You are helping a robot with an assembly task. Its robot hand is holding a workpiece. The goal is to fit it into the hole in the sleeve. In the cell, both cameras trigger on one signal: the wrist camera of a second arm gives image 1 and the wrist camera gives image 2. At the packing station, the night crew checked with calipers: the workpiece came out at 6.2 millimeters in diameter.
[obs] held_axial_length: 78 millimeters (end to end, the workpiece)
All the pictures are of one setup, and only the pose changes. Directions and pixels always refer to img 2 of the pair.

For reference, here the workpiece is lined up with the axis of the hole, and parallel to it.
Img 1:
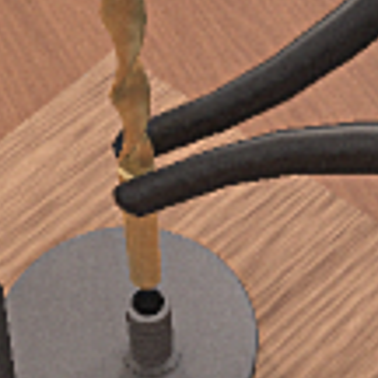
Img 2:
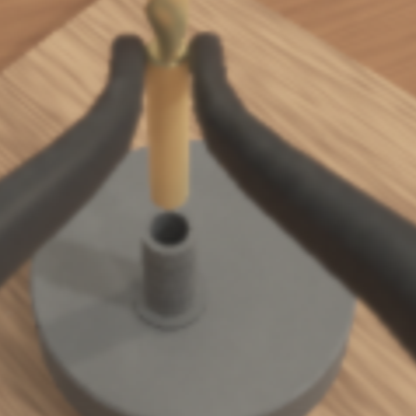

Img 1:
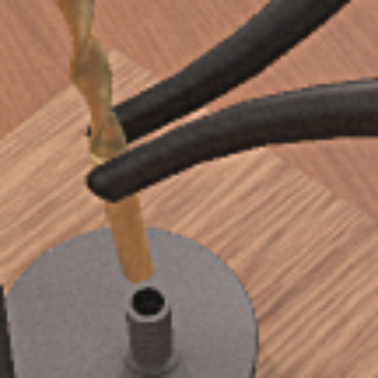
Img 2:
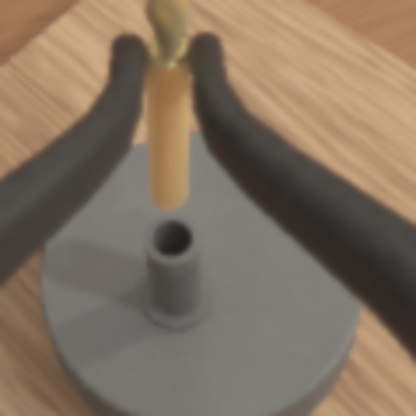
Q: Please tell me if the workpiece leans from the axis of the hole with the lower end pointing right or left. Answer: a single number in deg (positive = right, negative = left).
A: -3
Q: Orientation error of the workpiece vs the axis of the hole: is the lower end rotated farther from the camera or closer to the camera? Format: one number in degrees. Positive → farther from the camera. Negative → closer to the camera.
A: -5
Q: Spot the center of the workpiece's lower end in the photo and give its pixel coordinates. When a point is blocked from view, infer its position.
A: (168, 195)

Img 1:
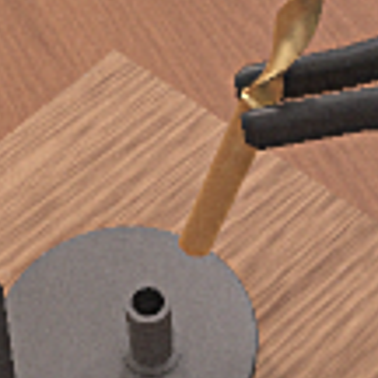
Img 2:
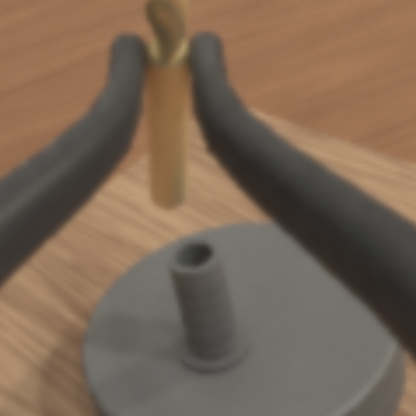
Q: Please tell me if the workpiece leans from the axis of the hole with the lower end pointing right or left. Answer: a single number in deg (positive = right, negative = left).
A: -7
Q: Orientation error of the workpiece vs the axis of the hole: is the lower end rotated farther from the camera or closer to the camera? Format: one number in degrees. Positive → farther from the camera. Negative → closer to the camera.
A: +20
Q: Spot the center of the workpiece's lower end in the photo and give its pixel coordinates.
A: (168, 195)

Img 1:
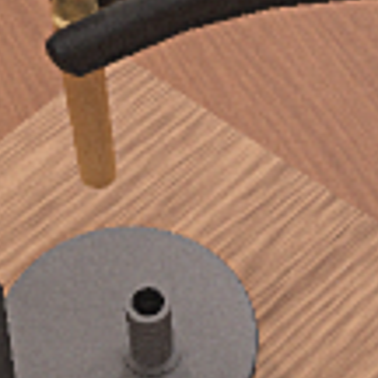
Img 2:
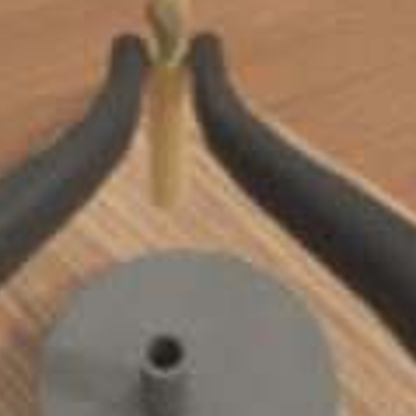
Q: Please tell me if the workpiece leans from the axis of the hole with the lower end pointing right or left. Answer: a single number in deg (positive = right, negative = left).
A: 0
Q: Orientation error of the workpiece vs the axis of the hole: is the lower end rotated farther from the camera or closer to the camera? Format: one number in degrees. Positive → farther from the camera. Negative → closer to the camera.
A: 0
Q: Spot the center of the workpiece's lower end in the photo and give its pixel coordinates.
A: (168, 195)

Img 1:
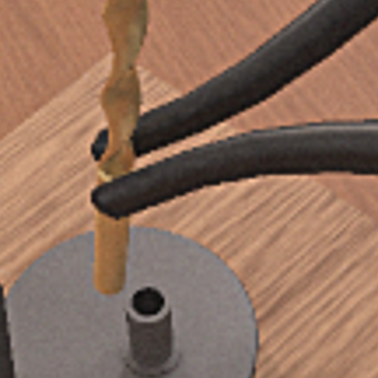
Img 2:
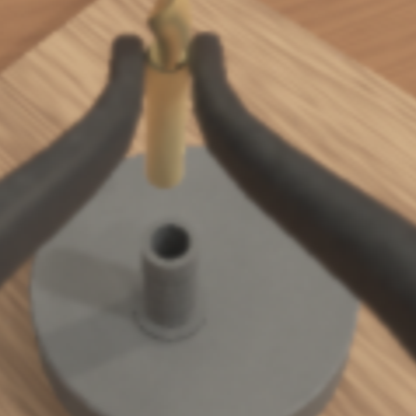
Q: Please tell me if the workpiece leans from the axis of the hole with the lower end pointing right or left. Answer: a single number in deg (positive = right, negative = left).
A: -1
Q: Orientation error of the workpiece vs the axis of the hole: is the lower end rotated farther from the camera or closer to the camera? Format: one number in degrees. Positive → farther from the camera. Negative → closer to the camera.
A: +7
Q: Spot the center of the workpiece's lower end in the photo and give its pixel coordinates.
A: (164, 173)
